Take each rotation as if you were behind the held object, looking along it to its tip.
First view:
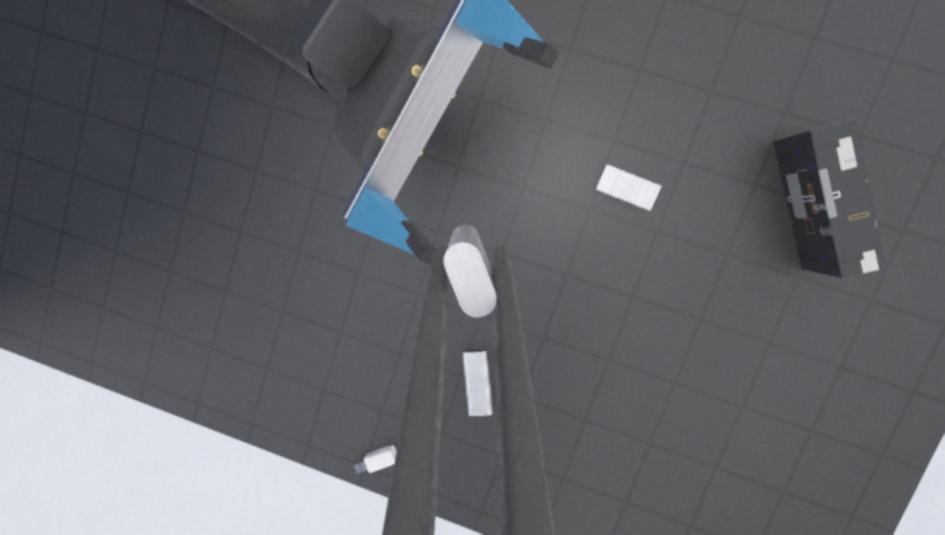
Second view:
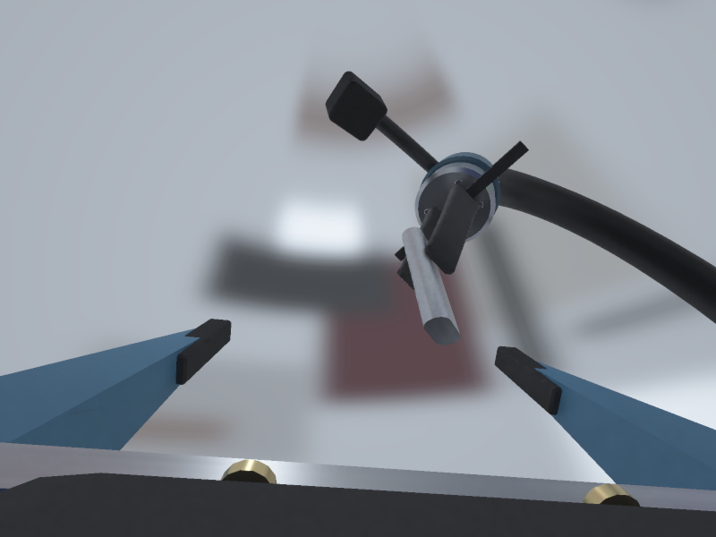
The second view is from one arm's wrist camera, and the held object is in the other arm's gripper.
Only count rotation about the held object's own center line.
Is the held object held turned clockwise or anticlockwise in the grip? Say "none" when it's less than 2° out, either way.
Anticlockwise
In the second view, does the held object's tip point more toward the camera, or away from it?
Toward
